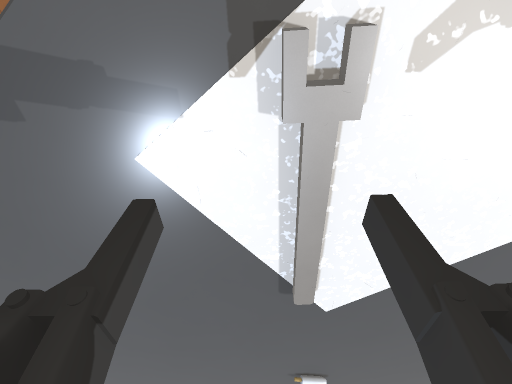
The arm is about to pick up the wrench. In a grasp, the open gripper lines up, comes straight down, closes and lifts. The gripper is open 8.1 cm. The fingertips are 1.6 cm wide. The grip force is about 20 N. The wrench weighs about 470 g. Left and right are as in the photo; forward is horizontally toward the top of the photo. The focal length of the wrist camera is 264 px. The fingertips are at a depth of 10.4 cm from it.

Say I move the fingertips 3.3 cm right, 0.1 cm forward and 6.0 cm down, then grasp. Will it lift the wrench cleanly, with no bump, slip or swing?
No

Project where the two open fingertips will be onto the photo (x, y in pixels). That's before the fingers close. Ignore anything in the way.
(248, 143) and (390, 139)

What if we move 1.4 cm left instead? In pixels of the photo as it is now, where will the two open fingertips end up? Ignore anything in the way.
(124, 214) and (329, 210)

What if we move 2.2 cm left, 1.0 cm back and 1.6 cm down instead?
(126, 206) and (300, 203)

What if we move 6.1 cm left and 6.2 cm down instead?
(85, 142) and (224, 139)

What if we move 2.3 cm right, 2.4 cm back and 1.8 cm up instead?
(216, 290) and (422, 287)

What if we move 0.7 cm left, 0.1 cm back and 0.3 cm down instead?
(145, 211) and (346, 207)

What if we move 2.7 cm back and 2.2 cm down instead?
(183, 224) and (339, 222)

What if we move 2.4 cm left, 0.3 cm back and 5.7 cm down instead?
(148, 151) and (289, 148)
